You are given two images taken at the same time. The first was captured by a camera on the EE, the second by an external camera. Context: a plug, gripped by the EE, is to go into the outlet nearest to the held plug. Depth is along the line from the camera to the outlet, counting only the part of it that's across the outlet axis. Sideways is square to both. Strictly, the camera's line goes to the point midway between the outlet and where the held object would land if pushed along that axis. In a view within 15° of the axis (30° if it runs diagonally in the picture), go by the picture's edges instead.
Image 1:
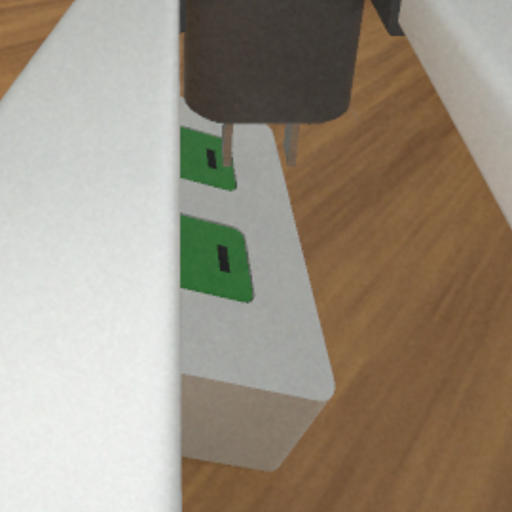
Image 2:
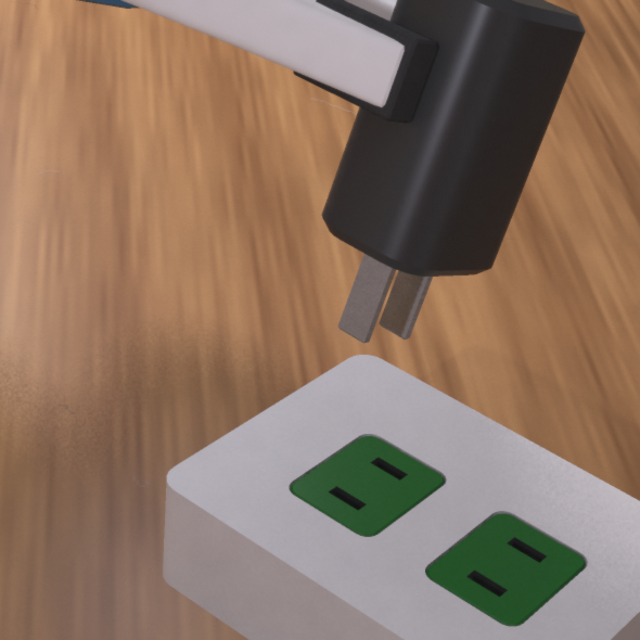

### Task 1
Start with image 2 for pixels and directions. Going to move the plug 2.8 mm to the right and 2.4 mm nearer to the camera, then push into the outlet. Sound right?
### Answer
No. Swing the plug's top 12° to the left and 17° nearer to the camera, pivoting on its bottom. Roll it 2° anticlockwise, as seen from its top. Then make that move, and push it straight in.
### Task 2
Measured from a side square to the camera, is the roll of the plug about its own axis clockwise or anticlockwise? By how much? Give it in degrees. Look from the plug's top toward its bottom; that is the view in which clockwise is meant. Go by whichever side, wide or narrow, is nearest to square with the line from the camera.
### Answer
clockwise, 31°
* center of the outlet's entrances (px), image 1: (197, 252)
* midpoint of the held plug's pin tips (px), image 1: (257, 157)
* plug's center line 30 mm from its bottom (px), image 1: (267, 27)
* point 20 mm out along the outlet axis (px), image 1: (233, 187)
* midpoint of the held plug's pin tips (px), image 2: (373, 334)
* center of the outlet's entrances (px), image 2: (368, 483)
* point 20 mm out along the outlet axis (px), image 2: (380, 398)
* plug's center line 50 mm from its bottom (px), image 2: (473, 67)
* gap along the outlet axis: 32.2 mm
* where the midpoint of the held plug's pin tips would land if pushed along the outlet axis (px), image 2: (354, 473)
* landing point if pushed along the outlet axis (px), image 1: (196, 265)
